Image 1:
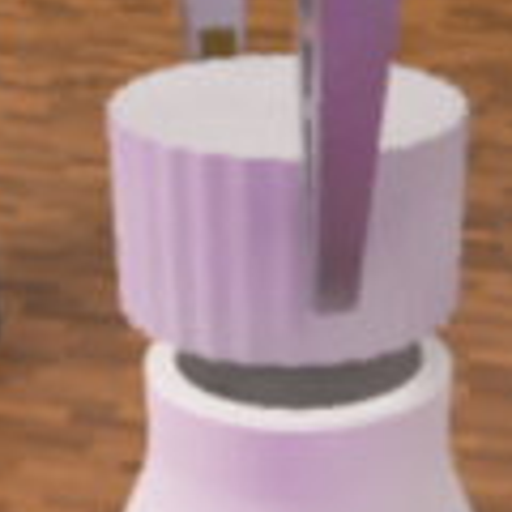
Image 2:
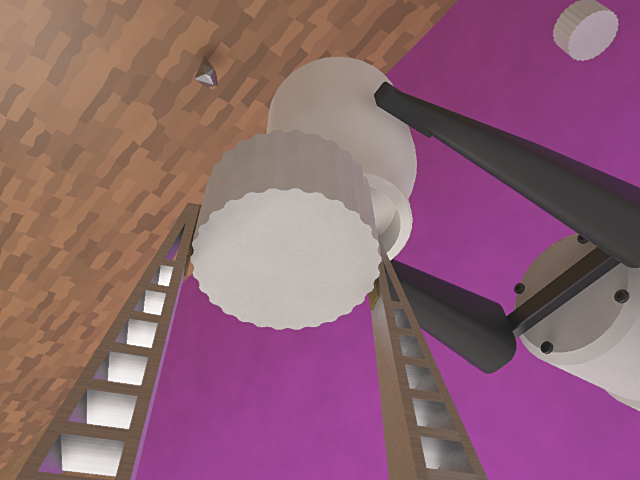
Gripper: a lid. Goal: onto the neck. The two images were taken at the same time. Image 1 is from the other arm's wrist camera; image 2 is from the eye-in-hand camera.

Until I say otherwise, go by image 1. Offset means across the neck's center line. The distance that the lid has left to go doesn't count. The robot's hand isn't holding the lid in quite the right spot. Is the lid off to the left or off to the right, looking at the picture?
It's off to the left.
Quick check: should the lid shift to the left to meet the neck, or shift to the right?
It should shift to the right.
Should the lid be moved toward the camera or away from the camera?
toward the camera
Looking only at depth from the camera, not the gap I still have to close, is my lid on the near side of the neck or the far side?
It's on the far side.
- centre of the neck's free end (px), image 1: (298, 354)
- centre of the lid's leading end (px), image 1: (289, 294)
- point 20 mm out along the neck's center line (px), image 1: (298, 190)
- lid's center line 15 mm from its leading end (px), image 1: (288, 180)
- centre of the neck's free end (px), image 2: (345, 229)
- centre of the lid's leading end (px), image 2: (288, 203)
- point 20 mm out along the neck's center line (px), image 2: (350, 279)
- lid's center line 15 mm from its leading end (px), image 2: (287, 240)
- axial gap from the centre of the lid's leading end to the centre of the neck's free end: 0.1 mm
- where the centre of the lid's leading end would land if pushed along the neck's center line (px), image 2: (288, 203)
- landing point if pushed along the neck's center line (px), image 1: (289, 296)
